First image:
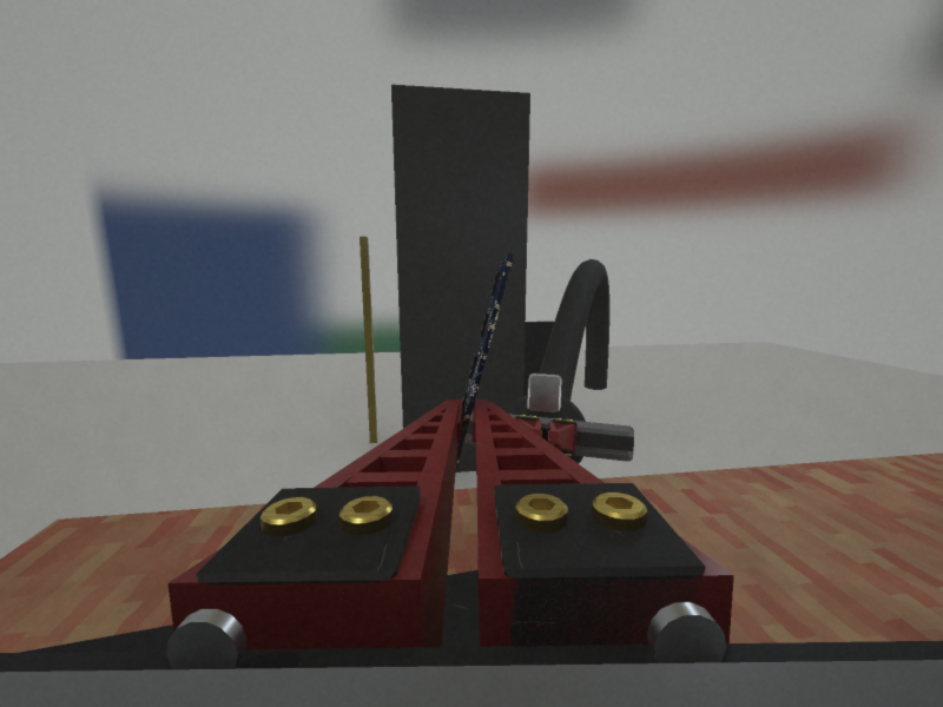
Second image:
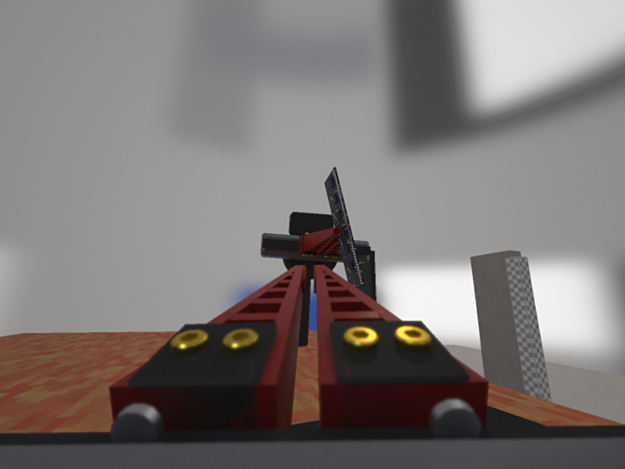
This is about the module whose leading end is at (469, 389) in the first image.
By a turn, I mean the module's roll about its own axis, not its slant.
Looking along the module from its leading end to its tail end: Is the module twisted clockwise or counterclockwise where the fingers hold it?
counterclockwise

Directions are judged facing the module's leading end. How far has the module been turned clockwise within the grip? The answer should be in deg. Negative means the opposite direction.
-15.7

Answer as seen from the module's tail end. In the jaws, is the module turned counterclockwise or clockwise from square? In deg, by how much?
clockwise, 15.7°
